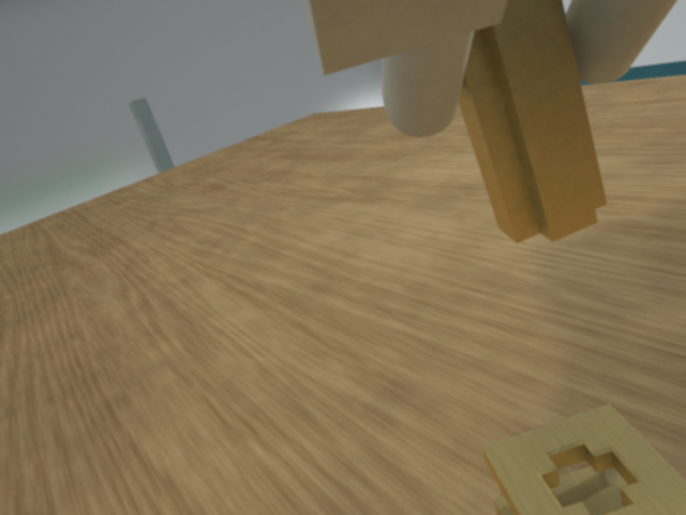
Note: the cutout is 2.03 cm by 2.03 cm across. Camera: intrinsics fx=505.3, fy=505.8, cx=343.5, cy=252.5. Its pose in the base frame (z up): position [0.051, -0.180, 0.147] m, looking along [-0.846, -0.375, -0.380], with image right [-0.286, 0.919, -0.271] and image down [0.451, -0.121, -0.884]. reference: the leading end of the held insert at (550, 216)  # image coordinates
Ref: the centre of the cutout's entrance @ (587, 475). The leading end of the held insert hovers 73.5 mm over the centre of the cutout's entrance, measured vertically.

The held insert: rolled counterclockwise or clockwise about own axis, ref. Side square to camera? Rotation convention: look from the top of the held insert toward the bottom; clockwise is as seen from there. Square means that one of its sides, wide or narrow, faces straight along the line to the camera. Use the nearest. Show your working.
Across its bottom, its midline runs from (507, 235) to (594, 197)
Square to the camera, that would run from (503, 229) to (600, 203)
So it's rolled about 21° counterclockwise
Answer: Counterclockwise
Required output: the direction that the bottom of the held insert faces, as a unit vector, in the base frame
[-0.06, 0.12, -0.99]
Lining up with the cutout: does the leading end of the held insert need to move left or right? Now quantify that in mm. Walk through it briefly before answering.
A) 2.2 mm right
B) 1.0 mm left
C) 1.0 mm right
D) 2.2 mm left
Bottom at (550, 216), cutout at (587, 475)
Gap along the axis ≈ 73.5 mm
Pushed straight in, it lands at (583, 476)
Its miss has a component of 4.3 px left
Scale that way ≈ 4.27 px/mm
Offset = 4.3 / 4.27 = 1.0 mm
Answer: C
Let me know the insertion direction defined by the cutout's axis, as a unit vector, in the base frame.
[0.00, 0.00, -1.00]
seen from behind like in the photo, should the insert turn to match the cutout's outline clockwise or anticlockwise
anticlockwise
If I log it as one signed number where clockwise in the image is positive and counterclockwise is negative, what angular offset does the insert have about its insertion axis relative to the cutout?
2°
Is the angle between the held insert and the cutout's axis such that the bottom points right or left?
Right
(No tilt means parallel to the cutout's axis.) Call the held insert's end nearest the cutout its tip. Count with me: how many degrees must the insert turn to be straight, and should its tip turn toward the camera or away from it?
3 degrees, toward the camera.
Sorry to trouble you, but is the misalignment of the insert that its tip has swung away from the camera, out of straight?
Yes
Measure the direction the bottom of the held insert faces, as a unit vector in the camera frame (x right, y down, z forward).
[0.39, 0.84, 0.38]
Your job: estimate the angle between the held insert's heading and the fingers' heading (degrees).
50°
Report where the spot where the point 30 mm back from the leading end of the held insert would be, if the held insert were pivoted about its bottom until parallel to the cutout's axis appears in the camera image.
(531, 65)
